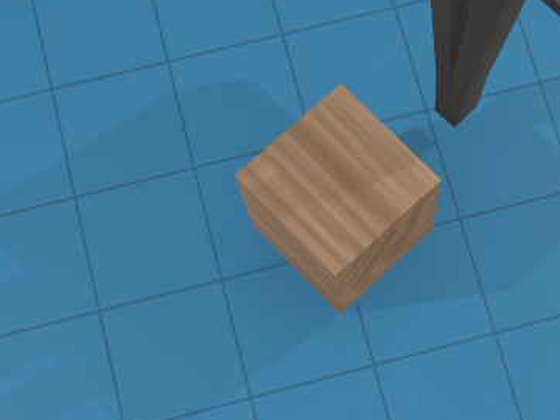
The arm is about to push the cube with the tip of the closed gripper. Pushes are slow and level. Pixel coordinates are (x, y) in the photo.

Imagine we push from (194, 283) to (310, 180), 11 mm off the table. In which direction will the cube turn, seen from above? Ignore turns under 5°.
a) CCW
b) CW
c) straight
b
